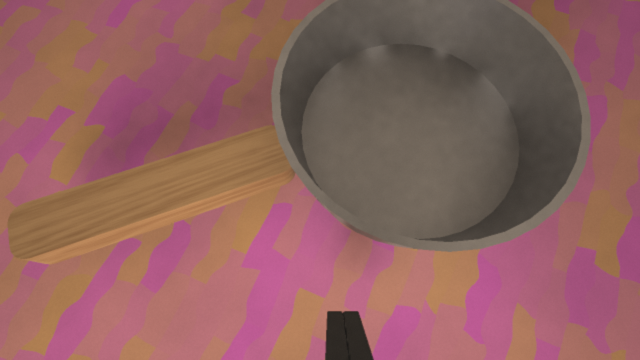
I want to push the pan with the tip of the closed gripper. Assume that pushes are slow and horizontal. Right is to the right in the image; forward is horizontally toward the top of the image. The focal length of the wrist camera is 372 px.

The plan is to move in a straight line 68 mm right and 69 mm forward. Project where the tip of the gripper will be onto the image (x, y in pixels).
[496, 154]

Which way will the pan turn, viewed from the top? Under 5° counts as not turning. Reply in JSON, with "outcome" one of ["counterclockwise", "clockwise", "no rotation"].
{"outcome": "counterclockwise"}

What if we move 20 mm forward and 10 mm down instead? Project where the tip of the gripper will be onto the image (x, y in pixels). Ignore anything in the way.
[339, 274]

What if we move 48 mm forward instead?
[340, 200]
